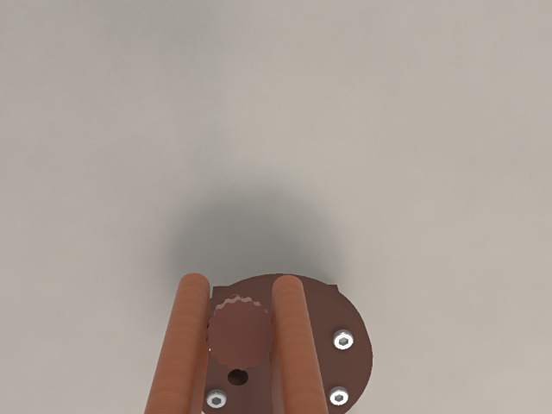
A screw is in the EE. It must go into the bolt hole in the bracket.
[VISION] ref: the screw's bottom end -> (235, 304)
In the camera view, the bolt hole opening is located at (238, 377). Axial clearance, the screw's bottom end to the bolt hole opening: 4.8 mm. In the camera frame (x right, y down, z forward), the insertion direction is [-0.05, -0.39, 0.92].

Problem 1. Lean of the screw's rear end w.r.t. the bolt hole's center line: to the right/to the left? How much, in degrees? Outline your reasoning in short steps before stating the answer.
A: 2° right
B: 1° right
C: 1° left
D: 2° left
Tip at (235, 304)
30 mm back along its center line: (238, 323)
If it were straight, that would be at (232, 375)
The difference has a component of 4.4 px to the right
At about 4.35 px/mm, that's 4.4 / 4.35 = 1.0 mm
Its rear end leans asin(1.0 / 30) = 2° that way, so its tip points to the left
So: A
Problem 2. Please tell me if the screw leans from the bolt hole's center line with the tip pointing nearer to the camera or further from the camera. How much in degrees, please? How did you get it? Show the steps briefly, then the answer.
If it were straight, the screw would be seen about 33° from end-on
It's seen about 9° from end-on
Its rear end leans 33 - 9 = 24° nearer to the camera, so its tip points further from the camera
So: 24° further
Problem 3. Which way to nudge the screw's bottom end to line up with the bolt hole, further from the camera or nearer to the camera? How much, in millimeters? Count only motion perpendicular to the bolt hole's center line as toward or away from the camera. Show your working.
Tip at (235, 304), bolt hole at (238, 377)
Gap along the axis ≈ 4.8 mm
Pushed straight in, it lands at (236, 294)
Its miss has a component of 82.3 px nearer to the camera
Scale that way ≈ 2.7 px/mm
Offset = 82.3 / 2.7 = 30.5 mm
So: 30.5 mm further
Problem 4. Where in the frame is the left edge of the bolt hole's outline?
(227, 377)
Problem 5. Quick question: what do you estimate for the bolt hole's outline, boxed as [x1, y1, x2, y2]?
[227, 369, 248, 385]
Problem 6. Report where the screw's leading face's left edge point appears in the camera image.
(225, 303)
